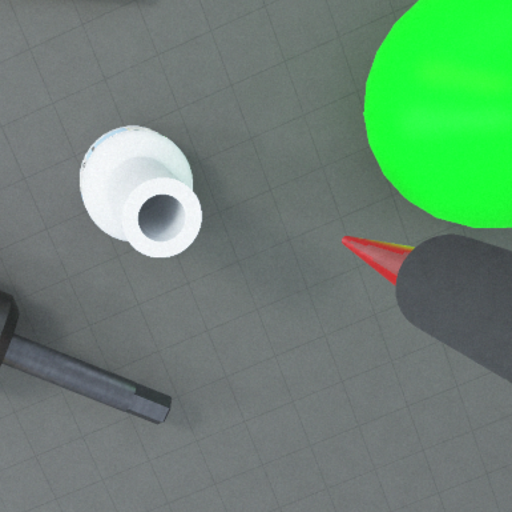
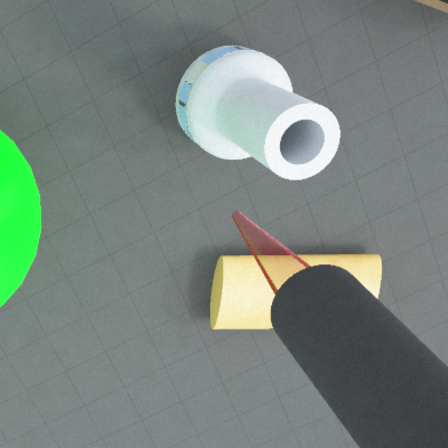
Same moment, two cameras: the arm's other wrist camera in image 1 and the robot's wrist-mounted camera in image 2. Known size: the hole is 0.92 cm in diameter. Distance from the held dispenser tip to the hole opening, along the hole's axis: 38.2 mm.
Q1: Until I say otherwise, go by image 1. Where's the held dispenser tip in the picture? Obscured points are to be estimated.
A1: [346, 240]

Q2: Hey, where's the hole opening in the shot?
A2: [161, 218]

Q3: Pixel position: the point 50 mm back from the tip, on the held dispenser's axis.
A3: [485, 302]

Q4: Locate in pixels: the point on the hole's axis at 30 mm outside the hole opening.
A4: [184, 247]

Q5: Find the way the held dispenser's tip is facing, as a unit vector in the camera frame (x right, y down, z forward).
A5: [-0.01, -0.25, 0.97]

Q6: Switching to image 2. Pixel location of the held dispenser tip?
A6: [236, 215]

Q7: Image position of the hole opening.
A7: [302, 142]

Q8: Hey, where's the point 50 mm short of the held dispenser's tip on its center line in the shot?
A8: [346, 342]

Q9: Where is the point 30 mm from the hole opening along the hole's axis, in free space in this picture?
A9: [360, 175]

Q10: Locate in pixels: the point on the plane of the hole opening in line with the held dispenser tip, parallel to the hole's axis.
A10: [185, 166]

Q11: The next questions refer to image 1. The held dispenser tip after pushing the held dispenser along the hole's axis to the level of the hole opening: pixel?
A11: [287, 204]

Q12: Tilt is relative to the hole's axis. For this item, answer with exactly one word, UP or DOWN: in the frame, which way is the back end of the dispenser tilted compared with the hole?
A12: UP

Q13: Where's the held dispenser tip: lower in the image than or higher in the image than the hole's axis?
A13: higher
